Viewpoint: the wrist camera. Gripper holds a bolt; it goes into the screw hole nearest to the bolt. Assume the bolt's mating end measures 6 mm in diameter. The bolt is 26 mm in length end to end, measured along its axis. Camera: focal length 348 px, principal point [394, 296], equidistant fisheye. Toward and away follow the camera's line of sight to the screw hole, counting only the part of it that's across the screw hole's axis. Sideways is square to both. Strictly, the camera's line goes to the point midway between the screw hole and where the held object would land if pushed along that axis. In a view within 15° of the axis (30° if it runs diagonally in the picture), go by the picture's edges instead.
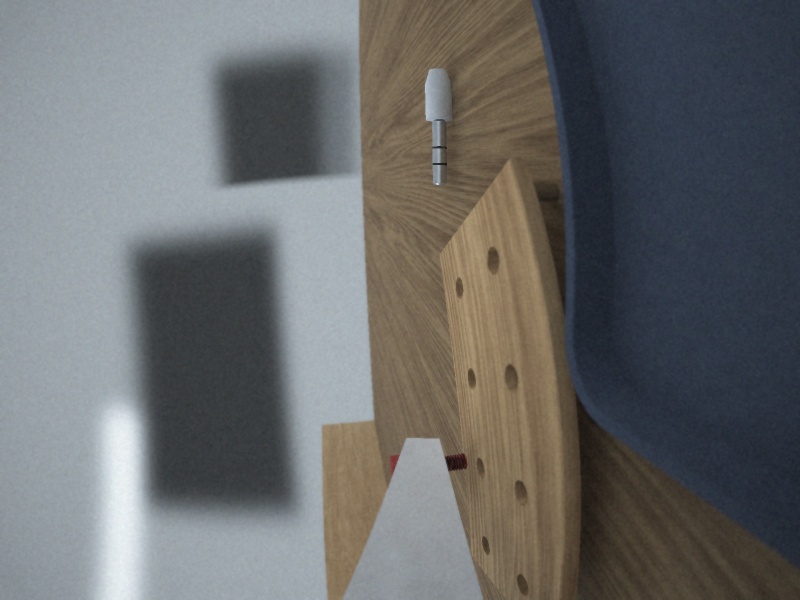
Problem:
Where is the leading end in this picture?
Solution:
[465, 461]

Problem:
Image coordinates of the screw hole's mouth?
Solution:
[480, 468]

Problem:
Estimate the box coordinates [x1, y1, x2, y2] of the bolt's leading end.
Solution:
[463, 453, 467, 468]

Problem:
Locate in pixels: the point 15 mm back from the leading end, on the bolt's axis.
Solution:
[422, 467]

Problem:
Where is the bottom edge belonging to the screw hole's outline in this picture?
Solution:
[482, 478]

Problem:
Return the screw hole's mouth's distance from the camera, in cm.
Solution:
11.8 cm

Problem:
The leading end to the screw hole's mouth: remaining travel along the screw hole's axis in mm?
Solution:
2.3 mm

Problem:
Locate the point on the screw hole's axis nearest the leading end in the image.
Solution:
[474, 469]

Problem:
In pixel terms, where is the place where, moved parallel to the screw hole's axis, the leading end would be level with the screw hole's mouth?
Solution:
[471, 459]

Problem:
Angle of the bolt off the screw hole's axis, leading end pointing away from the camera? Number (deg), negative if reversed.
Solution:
-3

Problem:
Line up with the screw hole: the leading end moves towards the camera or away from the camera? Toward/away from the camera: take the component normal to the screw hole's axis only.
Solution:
towards

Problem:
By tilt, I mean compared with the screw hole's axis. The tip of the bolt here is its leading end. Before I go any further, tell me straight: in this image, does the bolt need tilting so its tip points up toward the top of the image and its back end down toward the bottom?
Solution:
Yes
